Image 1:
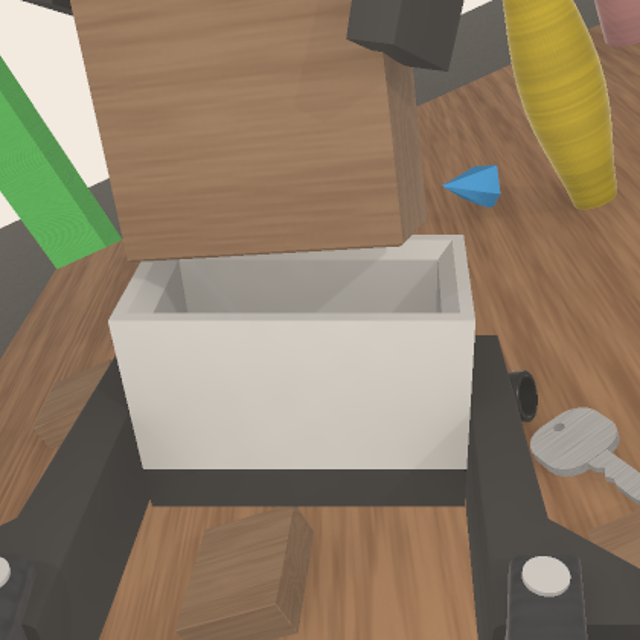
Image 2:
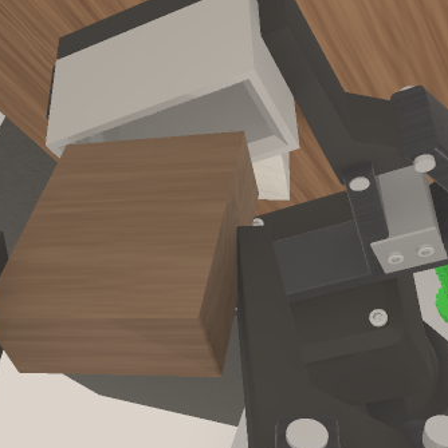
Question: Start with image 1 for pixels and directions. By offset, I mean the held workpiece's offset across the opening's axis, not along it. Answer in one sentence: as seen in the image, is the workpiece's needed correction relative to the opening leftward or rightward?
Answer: Its needed correction is rightward.
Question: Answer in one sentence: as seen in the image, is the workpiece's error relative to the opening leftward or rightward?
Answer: Its error is leftward.
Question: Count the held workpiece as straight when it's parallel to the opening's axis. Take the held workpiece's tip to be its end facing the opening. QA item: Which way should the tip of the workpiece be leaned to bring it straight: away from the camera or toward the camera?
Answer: The tip should be leaned 15° away from the camera.
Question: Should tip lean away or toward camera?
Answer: away
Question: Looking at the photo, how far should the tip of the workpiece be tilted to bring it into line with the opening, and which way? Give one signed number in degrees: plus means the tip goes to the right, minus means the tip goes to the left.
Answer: -4°
